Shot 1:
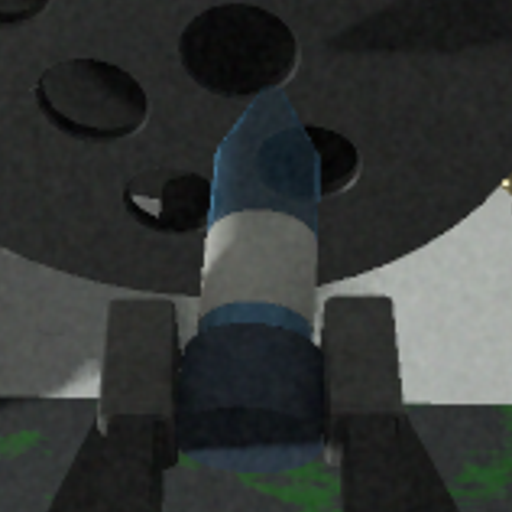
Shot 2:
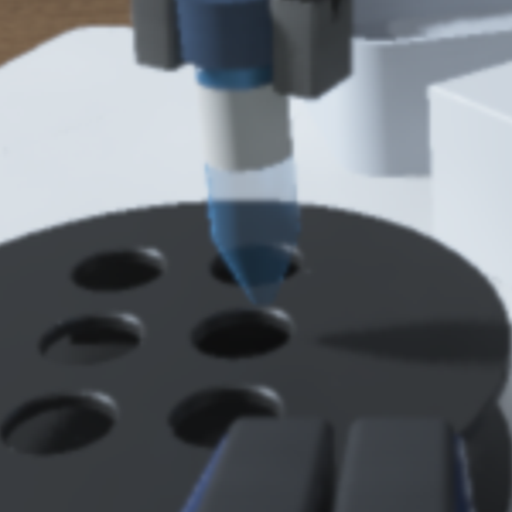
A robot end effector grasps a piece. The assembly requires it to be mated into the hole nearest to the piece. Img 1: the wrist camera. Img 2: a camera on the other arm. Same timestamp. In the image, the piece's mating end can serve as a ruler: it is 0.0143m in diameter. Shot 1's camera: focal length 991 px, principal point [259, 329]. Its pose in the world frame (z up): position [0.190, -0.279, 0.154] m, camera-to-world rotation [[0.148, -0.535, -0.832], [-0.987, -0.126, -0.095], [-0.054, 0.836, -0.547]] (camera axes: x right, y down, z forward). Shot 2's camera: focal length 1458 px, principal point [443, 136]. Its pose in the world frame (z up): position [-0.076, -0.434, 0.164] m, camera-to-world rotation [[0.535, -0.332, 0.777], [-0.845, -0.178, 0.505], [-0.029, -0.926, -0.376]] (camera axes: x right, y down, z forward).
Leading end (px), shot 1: [272, 94]
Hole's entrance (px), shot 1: [239, 53]
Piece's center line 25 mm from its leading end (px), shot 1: [262, 233]
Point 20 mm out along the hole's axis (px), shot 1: [230, 154]
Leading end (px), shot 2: [263, 300]
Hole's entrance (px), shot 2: [242, 332]
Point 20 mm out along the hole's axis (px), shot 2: [233, 226]
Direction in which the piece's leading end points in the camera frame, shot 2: [0.04, 0.92, 0.39]
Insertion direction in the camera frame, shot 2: [0.03, 0.93, 0.38]
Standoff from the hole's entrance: 7 mm
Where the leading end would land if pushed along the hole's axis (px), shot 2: [266, 339]
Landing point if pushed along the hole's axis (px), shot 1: [274, 58]

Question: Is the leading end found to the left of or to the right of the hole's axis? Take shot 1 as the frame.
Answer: Right

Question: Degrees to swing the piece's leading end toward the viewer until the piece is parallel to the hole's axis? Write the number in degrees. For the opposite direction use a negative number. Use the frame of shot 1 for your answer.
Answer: -1

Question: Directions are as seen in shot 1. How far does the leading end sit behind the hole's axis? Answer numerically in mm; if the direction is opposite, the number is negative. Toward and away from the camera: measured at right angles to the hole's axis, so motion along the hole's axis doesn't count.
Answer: 0

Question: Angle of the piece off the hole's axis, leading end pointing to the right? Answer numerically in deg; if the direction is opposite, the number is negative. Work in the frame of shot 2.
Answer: 1

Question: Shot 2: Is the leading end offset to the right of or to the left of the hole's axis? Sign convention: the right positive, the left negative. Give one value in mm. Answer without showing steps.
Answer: 4
